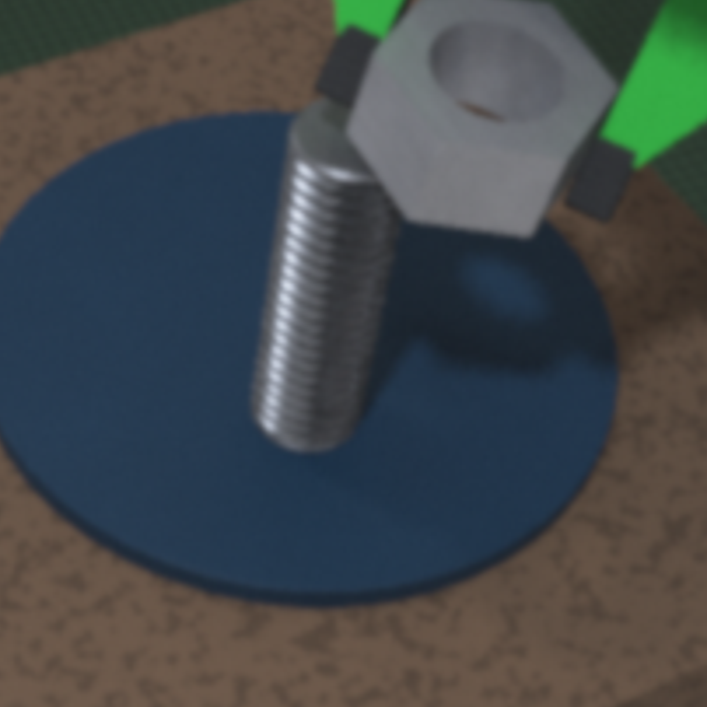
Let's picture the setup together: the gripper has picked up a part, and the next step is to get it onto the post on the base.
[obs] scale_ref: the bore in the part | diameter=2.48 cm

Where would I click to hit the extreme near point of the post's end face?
(344, 173)
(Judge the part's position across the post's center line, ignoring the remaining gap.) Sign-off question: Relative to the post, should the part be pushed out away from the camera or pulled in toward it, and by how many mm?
Out away from the camera, 3 mm
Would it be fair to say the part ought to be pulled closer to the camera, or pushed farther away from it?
pushed
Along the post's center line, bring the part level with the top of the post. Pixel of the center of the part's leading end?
(460, 165)
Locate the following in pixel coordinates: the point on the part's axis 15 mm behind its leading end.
(488, 92)
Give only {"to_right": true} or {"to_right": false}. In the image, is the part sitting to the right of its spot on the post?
{"to_right": true}
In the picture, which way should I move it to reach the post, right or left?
left
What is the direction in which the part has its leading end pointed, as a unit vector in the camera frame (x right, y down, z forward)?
[-0.16, 0.56, 0.81]
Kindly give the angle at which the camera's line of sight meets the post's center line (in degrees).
48°
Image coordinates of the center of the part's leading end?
(463, 150)
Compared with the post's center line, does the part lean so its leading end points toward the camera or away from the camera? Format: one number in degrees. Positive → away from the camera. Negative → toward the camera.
2
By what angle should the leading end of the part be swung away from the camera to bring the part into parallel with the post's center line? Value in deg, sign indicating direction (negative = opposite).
-2
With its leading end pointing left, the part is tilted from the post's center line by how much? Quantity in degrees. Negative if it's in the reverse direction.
7
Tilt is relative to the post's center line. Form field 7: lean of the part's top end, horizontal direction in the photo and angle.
Right, 7°
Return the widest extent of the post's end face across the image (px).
117 px
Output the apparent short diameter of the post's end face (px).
78 px
